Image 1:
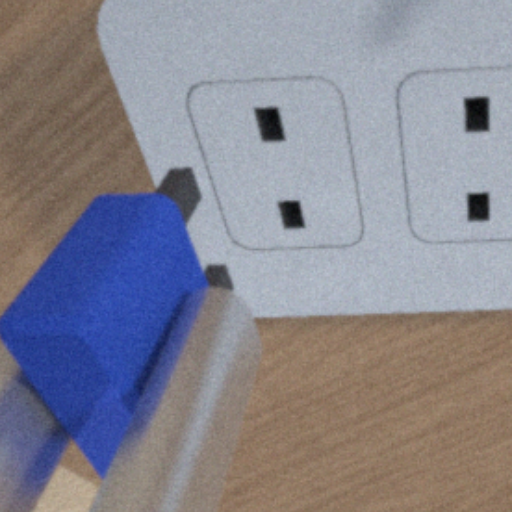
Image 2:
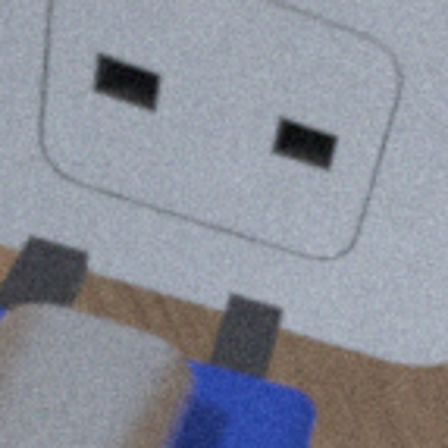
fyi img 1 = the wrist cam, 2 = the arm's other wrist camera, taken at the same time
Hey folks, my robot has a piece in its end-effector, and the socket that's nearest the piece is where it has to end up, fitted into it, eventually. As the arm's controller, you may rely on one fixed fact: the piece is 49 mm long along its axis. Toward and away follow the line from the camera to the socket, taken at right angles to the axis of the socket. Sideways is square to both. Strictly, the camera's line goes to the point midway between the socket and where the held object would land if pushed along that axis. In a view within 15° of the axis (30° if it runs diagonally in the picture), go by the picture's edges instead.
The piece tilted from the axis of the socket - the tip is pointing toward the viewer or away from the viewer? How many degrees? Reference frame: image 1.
toward, 2.2 degrees
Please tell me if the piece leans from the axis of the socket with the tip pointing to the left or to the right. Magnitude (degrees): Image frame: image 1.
right, 0.7 degrees
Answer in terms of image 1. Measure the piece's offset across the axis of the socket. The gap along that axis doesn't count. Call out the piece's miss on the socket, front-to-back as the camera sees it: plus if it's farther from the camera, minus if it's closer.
+6 mm
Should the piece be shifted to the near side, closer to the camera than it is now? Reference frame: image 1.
Yes
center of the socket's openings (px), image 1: (281, 172)
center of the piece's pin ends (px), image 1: (205, 230)
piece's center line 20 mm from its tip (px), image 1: (171, 295)
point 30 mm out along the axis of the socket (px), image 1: (250, 248)
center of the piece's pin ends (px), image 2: (160, 283)
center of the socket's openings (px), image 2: (217, 114)
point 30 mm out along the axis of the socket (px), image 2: (155, 239)
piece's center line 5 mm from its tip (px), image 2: (149, 309)
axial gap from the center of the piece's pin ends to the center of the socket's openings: 23 mm
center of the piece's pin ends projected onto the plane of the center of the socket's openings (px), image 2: (205, 187)
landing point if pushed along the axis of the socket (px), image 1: (234, 174)
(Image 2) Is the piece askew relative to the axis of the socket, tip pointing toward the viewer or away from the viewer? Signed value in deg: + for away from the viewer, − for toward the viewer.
-1.5
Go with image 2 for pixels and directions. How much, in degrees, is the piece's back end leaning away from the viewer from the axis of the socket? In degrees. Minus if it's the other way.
1.5
